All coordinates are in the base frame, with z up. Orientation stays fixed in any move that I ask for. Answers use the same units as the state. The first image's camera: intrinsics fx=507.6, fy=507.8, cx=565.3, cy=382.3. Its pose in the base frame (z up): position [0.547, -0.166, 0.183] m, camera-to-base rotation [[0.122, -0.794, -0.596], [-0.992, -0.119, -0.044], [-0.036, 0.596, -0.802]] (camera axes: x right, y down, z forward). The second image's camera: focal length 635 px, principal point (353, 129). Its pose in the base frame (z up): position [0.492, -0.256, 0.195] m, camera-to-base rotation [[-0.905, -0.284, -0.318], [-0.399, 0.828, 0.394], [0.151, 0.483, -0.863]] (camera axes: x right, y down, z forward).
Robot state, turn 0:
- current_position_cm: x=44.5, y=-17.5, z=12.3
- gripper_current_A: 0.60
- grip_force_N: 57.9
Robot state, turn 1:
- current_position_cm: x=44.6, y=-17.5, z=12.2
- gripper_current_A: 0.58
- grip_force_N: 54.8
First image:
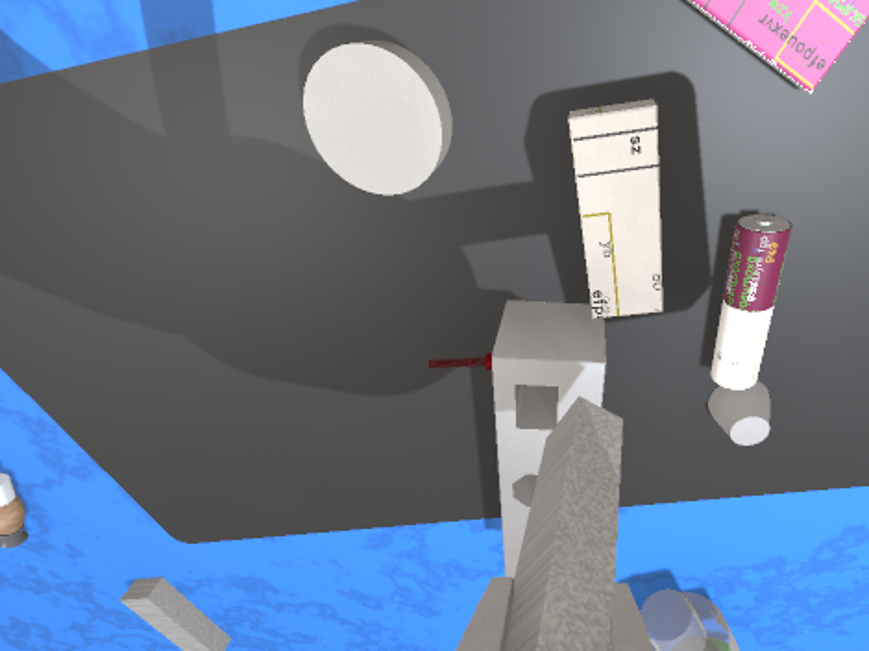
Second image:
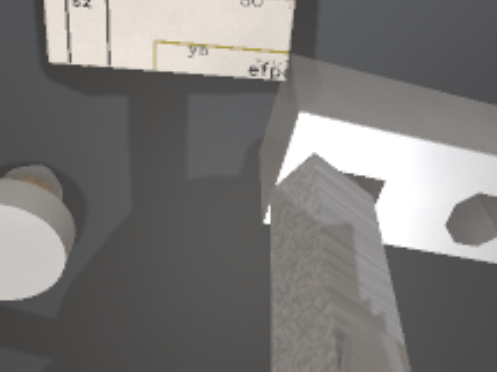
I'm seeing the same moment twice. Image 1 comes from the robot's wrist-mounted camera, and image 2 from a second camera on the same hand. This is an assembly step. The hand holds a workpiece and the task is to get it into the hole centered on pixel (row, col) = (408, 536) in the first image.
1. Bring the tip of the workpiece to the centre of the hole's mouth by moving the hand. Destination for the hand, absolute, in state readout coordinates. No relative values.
x=42.9, y=-16.0, z=9.5
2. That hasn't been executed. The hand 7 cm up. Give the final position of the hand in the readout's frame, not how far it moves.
x=44.6, y=-17.5, z=19.2
